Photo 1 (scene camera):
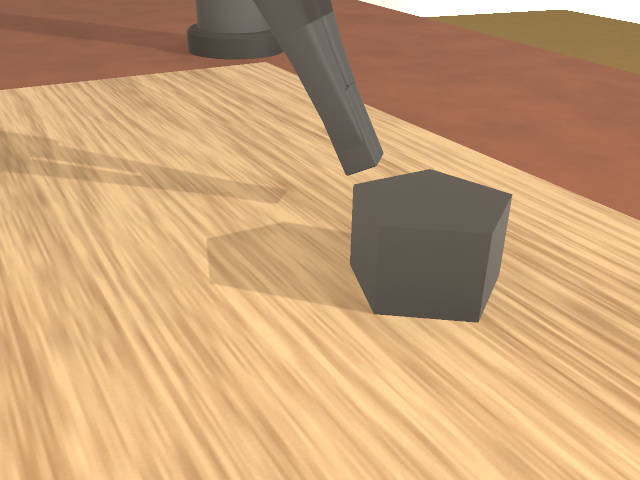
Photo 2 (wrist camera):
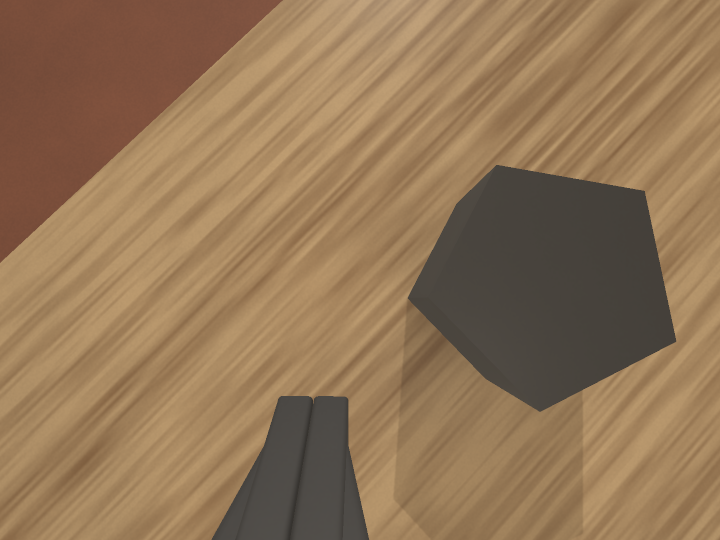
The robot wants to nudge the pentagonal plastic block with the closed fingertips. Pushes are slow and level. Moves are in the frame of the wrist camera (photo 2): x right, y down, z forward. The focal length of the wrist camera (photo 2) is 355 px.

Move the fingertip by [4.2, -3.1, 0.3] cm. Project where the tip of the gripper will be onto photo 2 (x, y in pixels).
[481, 291]

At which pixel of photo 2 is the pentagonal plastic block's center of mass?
[523, 282]

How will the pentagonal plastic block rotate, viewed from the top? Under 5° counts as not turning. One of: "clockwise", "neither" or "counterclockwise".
clockwise
